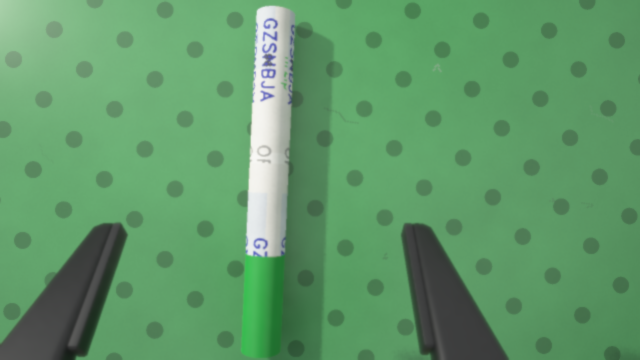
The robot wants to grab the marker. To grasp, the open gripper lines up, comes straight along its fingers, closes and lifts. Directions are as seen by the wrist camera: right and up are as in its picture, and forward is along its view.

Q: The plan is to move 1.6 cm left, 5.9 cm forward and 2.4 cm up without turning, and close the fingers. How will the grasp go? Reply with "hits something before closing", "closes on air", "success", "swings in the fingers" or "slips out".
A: success

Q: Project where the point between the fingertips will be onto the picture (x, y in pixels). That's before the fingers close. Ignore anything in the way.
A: (244, 154)
